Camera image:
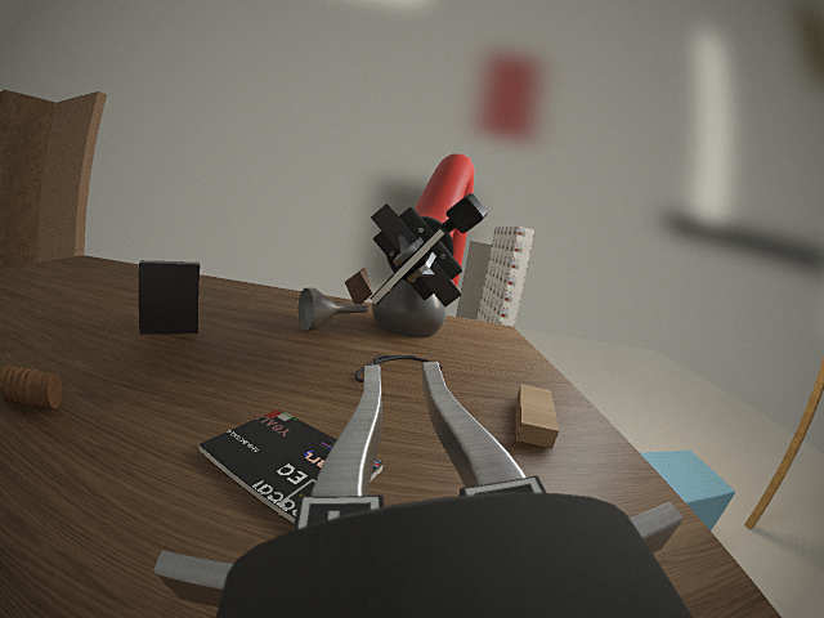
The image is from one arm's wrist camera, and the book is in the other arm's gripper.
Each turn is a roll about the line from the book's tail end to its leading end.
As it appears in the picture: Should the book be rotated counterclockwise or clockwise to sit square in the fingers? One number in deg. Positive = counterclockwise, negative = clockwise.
-6

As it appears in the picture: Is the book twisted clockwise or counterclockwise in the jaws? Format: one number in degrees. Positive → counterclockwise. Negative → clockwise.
6

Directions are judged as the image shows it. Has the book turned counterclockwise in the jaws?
Yes

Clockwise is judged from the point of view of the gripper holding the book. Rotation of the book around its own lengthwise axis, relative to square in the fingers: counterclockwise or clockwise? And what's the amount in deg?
6° clockwise
